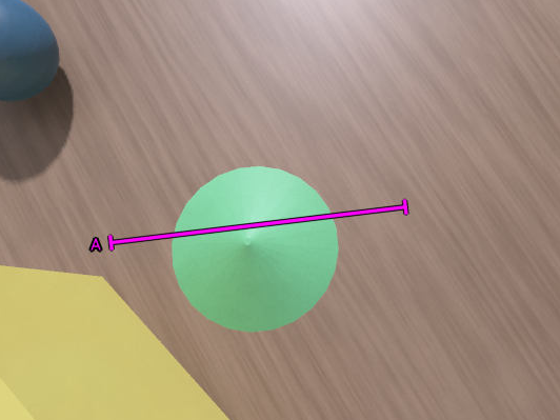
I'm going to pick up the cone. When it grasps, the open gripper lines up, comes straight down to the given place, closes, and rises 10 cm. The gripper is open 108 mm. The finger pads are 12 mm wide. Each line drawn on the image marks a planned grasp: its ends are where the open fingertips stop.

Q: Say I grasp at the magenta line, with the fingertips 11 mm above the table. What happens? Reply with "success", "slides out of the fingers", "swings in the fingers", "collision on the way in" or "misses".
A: slides out of the fingers
